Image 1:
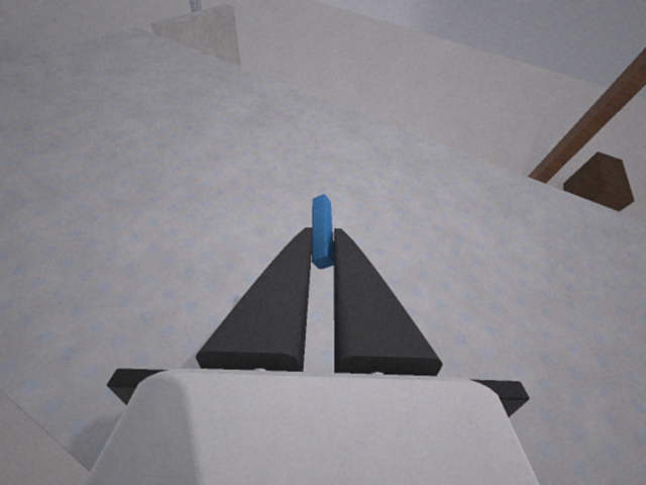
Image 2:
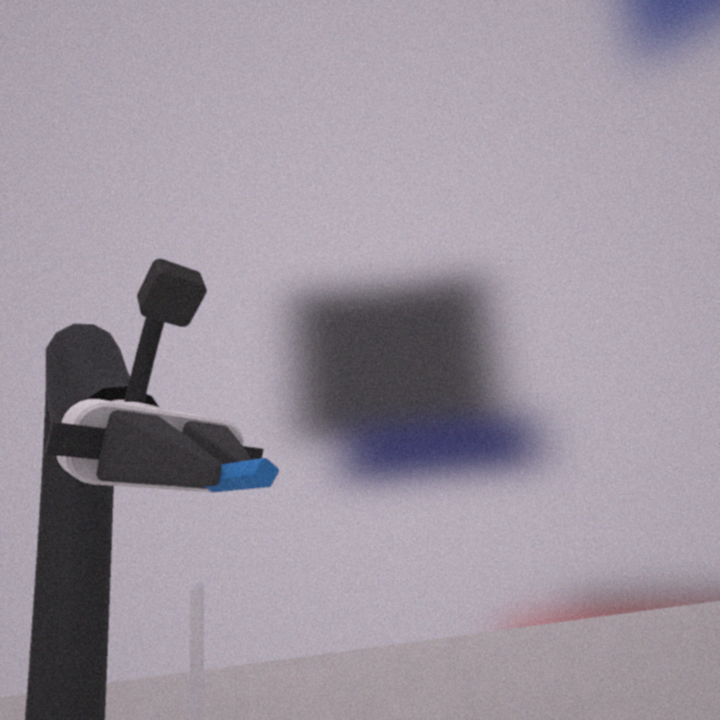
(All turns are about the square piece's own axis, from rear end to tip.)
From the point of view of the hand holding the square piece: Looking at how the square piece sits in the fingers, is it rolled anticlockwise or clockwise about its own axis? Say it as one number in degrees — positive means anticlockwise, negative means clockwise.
30
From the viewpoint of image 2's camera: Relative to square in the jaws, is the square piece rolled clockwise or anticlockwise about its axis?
Clockwise
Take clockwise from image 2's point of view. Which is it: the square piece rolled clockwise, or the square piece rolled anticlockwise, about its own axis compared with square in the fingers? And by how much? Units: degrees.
Clockwise, 30 degrees
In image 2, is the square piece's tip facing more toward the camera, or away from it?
Toward
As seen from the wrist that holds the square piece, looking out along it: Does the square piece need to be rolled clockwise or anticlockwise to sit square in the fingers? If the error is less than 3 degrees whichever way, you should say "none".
Clockwise
